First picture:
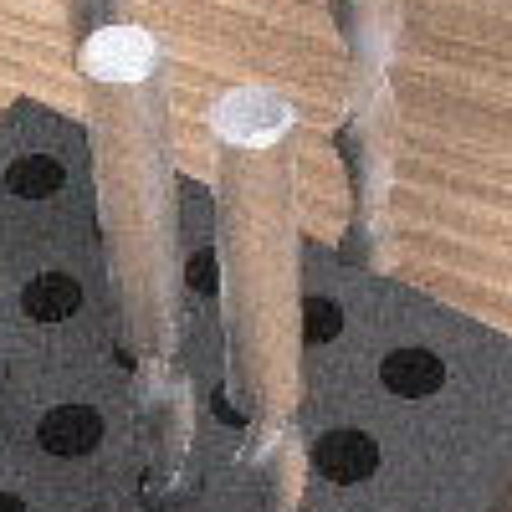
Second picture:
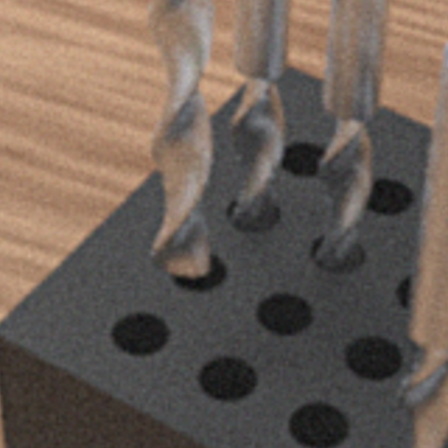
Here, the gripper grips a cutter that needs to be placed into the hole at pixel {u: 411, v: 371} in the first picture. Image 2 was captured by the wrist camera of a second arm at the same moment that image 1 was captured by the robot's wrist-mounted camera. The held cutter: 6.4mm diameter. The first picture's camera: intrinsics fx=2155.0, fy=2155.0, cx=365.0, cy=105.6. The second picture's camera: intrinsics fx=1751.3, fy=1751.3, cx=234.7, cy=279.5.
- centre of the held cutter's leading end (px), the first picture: (365, 261)
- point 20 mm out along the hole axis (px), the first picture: (415, 241)
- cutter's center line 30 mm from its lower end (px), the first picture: (365, 37)
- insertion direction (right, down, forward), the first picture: [0.00, 0.70, 0.72]
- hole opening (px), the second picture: (140, 334)
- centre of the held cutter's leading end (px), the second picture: (180, 264)
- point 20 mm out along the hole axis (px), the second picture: (137, 210)
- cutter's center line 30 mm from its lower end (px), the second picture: (181, 48)
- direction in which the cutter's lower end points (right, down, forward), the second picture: [-0.02, 0.69, 0.72]
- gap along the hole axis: 14.2 mm
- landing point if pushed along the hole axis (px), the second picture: (180, 350)
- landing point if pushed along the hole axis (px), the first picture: (365, 352)
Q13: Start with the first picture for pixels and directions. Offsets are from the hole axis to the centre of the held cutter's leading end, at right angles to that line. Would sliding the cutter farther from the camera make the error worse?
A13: Yes
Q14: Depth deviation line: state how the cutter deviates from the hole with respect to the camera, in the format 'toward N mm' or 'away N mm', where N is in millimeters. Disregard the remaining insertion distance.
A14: away 2.4 mm
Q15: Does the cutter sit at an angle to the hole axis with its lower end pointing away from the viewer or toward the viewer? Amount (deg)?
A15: 0°
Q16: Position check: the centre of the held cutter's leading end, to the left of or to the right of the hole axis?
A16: left
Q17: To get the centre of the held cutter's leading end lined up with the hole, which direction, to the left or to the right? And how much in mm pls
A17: right, 4.7 mm
